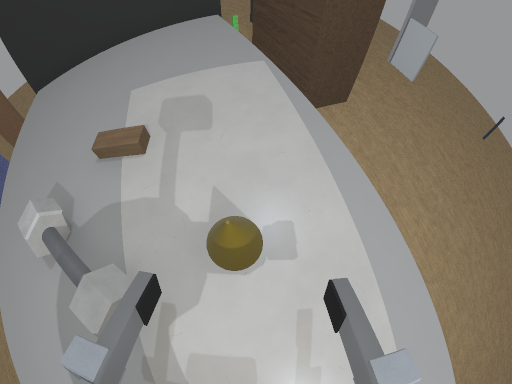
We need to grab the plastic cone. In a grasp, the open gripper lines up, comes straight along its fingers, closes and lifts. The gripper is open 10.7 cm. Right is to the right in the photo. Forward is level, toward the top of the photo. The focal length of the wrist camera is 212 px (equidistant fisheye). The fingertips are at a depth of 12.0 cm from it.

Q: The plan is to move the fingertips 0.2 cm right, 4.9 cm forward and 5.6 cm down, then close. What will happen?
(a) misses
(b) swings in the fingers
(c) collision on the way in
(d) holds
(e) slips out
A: d

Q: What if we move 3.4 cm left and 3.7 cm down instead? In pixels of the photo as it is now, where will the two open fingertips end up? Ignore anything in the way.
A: [141, 279] and [268, 291]

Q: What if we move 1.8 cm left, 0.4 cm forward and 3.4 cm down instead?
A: [156, 277] and [288, 285]

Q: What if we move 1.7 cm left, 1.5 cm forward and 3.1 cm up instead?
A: [113, 248] and [312, 261]

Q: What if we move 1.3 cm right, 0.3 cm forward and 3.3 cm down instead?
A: [191, 282] and [327, 284]
